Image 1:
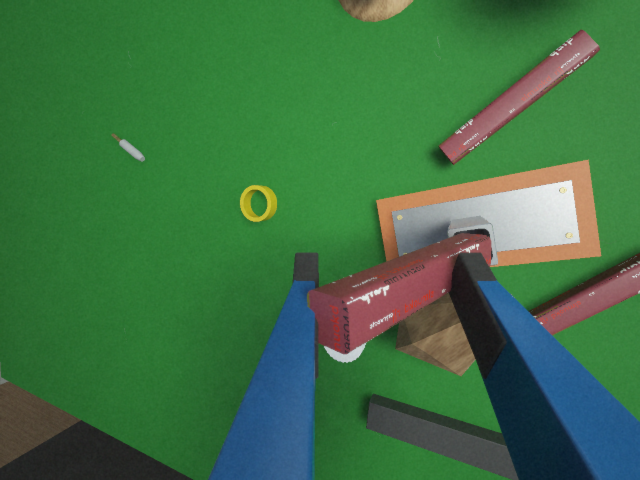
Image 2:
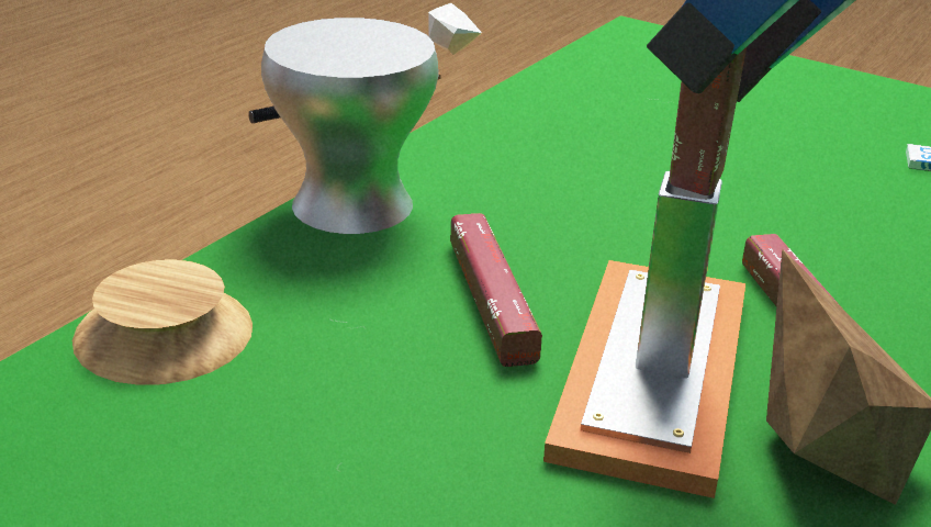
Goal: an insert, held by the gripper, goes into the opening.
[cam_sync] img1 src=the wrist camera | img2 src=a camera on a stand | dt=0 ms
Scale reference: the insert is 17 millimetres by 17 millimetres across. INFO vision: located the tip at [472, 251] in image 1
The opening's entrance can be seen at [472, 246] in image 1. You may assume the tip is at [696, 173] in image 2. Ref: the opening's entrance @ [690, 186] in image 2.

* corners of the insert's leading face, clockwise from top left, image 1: [456, 232], [491, 235], [490, 270], [455, 265]
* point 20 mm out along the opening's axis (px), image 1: [473, 252]
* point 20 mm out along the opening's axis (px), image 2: [698, 136]
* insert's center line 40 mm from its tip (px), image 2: [708, 98]
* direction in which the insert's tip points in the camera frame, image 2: [0.07, 0.57, 0.82]
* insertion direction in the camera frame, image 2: [-0.03, 0.86, 0.51]
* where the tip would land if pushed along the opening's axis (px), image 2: [694, 187]
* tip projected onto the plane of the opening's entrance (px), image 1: [472, 249]
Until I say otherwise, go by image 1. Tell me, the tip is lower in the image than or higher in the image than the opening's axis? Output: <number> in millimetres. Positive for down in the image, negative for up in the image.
1.3
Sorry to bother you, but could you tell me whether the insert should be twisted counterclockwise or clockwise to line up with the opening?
Counterclockwise
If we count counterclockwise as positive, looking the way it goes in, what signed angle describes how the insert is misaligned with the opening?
-9.8°
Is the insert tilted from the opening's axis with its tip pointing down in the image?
no
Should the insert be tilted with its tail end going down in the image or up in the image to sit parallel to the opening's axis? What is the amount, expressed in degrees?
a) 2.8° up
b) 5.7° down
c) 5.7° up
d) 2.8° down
c
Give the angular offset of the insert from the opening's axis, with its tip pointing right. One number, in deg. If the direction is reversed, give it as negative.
24.4
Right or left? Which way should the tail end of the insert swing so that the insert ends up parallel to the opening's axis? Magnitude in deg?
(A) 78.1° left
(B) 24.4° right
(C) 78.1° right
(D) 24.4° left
B
